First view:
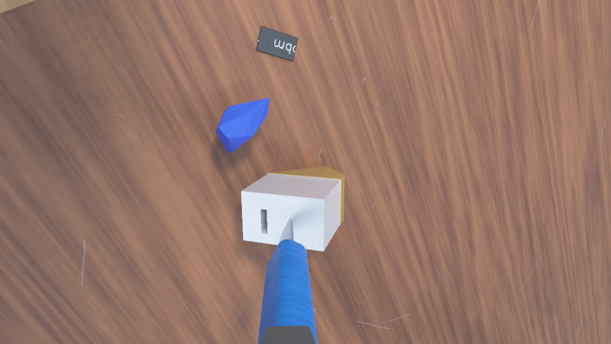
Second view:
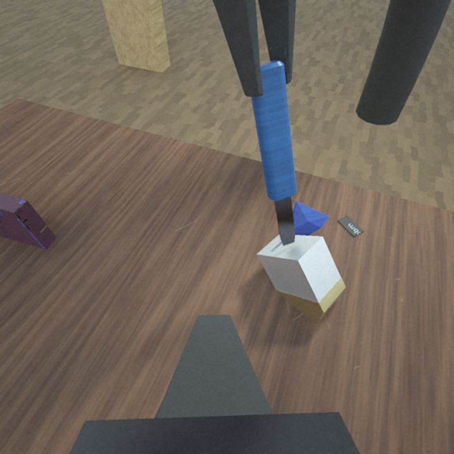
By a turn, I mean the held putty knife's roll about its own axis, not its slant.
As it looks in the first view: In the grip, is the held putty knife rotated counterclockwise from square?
no
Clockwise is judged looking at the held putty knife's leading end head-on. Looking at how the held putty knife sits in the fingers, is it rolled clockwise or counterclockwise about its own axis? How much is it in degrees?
counterclockwise, 27°
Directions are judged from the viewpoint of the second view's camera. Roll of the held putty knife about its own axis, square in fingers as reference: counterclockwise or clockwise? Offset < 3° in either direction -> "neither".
clockwise
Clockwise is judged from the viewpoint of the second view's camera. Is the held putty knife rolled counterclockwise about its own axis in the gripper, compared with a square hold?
no
